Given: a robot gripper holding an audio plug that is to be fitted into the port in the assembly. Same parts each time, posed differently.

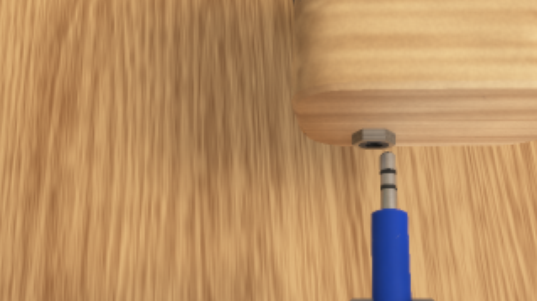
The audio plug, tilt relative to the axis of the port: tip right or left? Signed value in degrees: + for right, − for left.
0

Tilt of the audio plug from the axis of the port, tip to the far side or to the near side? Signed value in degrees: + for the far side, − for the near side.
12

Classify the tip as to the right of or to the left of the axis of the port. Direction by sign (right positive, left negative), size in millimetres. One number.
3

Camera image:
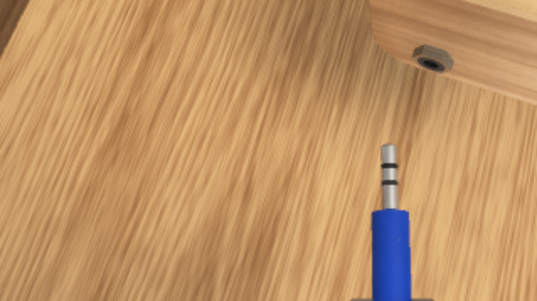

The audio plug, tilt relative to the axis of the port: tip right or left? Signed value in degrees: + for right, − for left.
-21

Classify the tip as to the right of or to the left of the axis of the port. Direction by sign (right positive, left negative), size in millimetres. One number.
-3

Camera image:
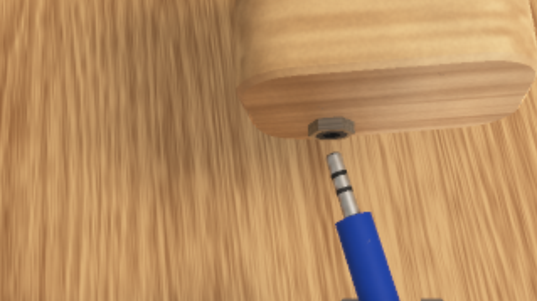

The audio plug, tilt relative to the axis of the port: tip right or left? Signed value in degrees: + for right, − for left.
-14

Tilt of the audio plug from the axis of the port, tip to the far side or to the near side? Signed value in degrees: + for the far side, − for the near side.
1

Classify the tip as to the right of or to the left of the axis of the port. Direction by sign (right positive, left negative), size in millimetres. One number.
0

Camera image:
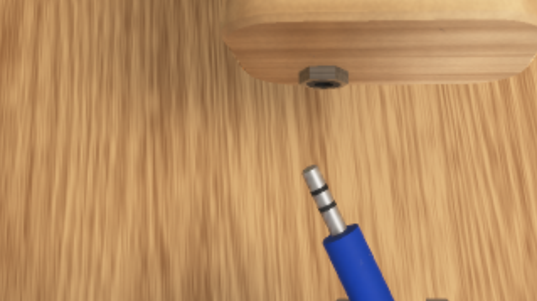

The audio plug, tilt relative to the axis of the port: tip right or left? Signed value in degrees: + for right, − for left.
-26

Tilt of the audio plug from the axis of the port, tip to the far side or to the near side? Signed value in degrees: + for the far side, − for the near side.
-16

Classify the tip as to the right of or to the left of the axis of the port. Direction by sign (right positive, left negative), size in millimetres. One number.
-3

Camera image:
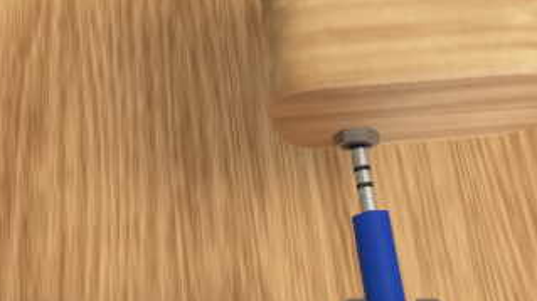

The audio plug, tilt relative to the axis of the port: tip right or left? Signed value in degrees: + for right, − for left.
-6

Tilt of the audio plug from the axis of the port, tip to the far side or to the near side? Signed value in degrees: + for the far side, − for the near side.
0

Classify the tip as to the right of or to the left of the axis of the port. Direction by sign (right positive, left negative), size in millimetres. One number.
0

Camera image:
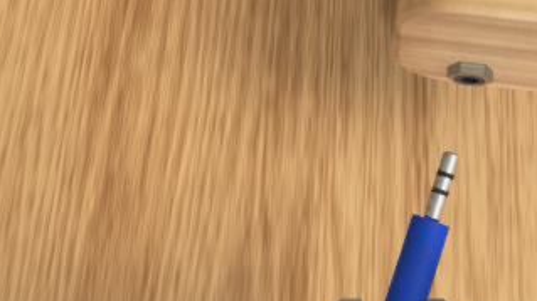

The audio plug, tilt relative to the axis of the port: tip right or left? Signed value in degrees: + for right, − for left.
12

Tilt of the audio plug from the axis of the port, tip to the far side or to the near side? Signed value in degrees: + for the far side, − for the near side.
-4

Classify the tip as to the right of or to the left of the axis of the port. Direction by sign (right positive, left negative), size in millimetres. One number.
-2

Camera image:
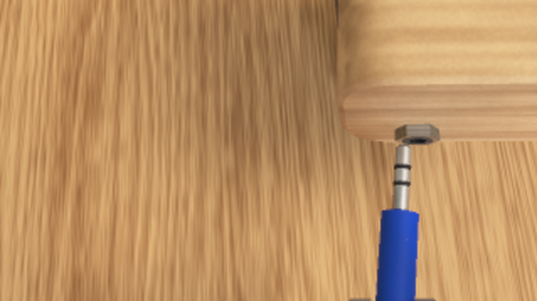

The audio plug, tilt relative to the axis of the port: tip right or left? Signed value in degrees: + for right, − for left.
5

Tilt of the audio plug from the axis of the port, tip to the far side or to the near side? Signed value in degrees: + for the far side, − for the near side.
2

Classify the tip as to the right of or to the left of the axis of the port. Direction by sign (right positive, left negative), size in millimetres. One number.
-3

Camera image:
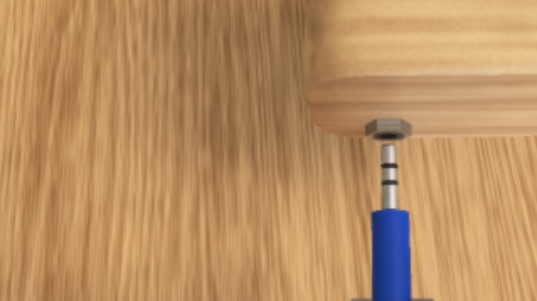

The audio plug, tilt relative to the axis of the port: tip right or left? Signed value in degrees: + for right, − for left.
0

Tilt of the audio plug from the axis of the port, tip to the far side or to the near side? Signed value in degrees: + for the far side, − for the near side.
0

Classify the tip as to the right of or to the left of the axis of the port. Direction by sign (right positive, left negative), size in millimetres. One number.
0
